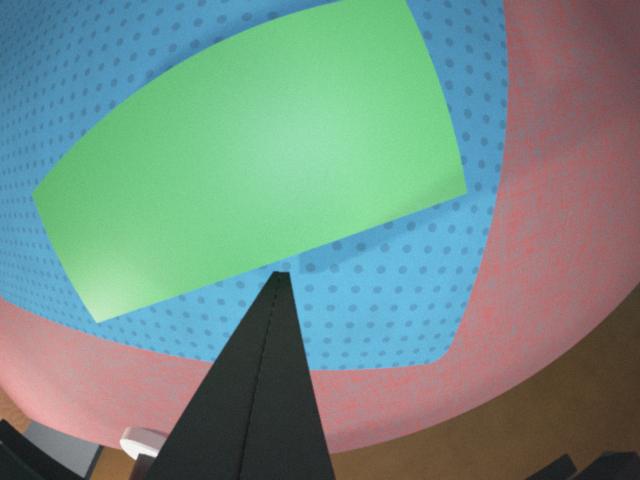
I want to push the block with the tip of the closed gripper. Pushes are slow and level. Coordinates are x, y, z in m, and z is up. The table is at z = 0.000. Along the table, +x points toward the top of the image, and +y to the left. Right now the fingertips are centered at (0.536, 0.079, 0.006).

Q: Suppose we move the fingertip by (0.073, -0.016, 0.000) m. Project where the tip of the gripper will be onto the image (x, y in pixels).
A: (318, 98)

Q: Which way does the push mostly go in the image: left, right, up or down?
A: up

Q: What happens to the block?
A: It slides, and turns counterclockwise by about 35° (seen from above).

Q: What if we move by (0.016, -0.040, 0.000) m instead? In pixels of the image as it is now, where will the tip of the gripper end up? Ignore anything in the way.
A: (376, 245)

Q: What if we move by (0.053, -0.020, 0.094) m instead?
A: (577, 255)

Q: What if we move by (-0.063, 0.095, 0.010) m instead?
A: (138, 374)
